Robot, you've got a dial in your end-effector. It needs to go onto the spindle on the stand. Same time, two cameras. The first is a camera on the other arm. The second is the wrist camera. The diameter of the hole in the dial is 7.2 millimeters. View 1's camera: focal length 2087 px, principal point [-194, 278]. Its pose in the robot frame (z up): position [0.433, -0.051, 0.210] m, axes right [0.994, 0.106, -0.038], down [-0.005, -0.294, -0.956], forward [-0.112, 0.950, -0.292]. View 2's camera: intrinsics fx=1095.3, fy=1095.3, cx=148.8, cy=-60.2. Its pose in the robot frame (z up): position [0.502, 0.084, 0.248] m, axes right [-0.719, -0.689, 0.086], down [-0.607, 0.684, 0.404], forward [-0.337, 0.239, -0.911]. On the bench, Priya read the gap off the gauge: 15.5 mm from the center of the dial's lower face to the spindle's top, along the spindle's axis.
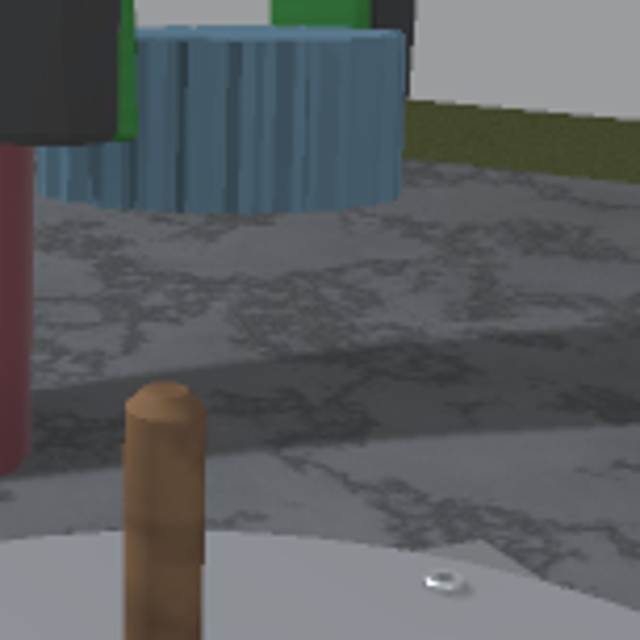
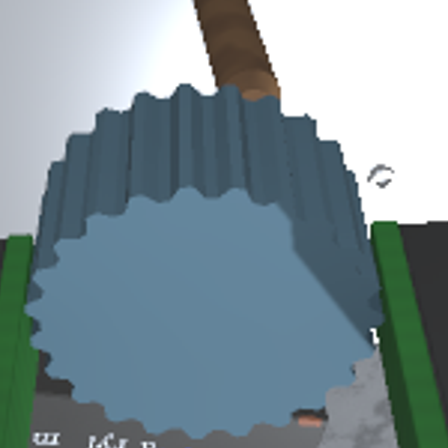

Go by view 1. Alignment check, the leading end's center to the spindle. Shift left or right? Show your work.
Leading end at [216, 191], spindle at [165, 390]
Gap along the axis ≈ 15.5 mm
Pushed straight on, it lands at [213, 364]
Its miss has a component of 46.9 px right
Scale that way ≈ 11.83 px/mm
Offset = 46.9 / 11.83 = 4.0 mm
So: Left
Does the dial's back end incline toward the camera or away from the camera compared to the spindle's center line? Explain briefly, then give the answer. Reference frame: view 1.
Leading end at [216, 191]
10 mm back along its center line: [218, 74]
If it were straight, that would be at [218, 76]
The difference has a component of 3.3 px away from the camera
At about 2.41 px/mm, that's 3.3 / 2.41 = 1.4 mm
Its back end leans asin(1.4 / 10) = 8° that way, so its leading end points toward the camera
So: Away
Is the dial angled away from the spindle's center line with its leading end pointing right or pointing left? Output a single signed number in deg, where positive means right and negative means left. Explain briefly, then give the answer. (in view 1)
Leading end at [216, 191]
10 mm back along its center line: [218, 74]
If it were straight, that would be at [218, 76]
The difference has a component of 0.3 px right
At about 12.12 px/mm, that's 0.3 / 12.12 = 0.0 mm
Its back end leans asin(0.0 / 10) = 0° that way
So: 0
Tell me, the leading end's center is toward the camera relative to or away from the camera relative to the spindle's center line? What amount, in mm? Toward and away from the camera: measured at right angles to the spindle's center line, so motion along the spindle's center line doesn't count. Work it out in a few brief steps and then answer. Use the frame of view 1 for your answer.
View 1: leading end at [216, 191], spindle at [165, 390]
View 2: leading end at [200, 211], spindle at [253, 104]
Let g be the gap along the axis, d the offset away from view 1's camera, and s the offset to the right in view 1
s ≈ 4.0 mm
In view 1 it looks 16.9 mm out along the axis: 0.94 g + 0.34 d = 16.9
In view 2 it looks -7.9 mm across the axis (right is positive): -0.91 d - 0.42 s = -7.9
Solving: g = 15.5 mm, d = 6.8 mm
So: Away, 6.8 mm
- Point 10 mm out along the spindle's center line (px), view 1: [167, 277]
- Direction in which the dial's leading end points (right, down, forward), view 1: [0.01, 0.99, 0.16]
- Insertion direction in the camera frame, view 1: [0.04, 0.96, 0.29]
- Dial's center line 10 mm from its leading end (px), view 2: [202, 291]
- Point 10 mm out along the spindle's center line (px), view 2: [270, 158]
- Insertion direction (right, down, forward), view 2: [-0.09, -0.40, 0.91]
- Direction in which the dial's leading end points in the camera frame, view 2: [0.02, -0.49, 0.87]
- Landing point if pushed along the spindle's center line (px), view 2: [182, 120]
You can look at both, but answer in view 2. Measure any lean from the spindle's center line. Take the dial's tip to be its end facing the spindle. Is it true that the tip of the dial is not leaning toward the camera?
No
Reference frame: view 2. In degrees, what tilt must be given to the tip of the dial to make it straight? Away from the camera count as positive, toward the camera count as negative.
+4°
